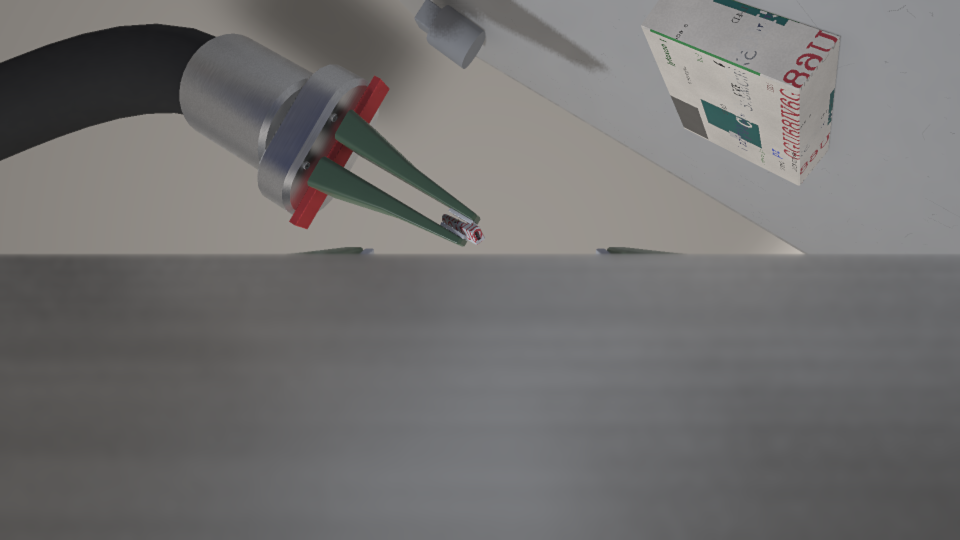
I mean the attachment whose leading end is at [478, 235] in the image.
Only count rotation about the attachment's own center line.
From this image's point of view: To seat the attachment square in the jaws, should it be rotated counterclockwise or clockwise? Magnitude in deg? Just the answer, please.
27 degrees counterclockwise
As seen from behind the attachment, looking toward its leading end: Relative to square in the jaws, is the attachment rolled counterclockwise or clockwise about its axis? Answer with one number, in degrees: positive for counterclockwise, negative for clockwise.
27
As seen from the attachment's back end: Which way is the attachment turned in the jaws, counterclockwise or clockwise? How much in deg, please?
27 degrees counterclockwise
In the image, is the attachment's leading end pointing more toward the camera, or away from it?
Toward
